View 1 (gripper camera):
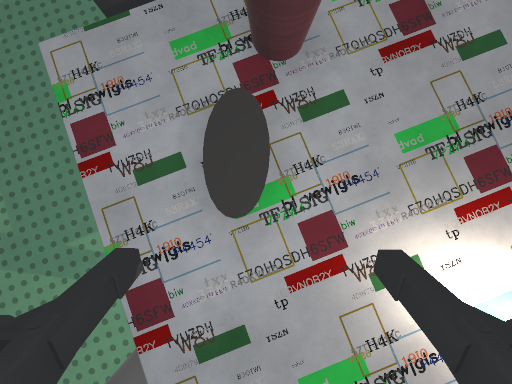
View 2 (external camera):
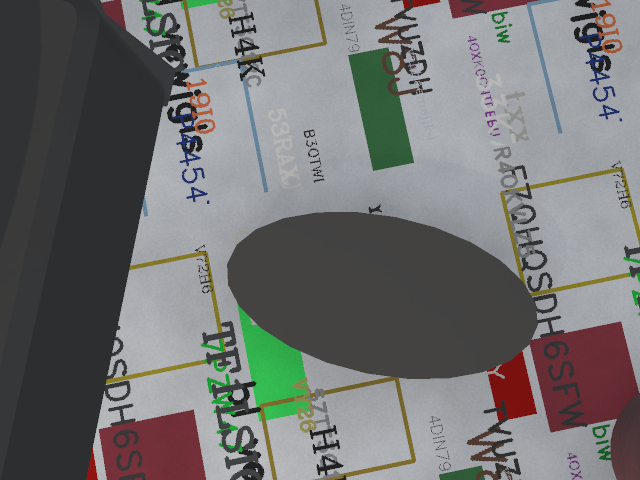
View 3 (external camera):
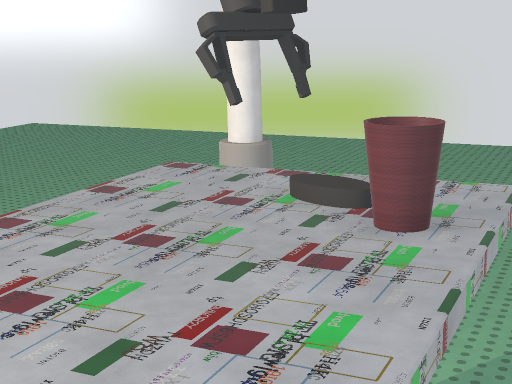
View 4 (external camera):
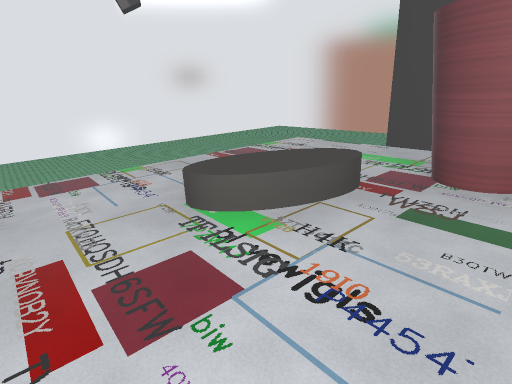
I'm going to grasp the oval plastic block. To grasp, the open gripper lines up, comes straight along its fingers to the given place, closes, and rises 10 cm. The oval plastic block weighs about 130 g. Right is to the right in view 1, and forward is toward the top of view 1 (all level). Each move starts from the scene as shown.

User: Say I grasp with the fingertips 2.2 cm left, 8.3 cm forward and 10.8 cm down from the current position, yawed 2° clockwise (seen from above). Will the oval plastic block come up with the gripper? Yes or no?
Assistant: Yes

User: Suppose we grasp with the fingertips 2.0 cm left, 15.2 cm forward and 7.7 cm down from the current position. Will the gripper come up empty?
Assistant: Yes

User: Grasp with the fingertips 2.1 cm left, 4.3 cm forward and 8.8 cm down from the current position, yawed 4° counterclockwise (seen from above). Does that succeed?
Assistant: No

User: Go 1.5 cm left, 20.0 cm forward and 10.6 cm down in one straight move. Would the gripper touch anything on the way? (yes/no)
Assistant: yes
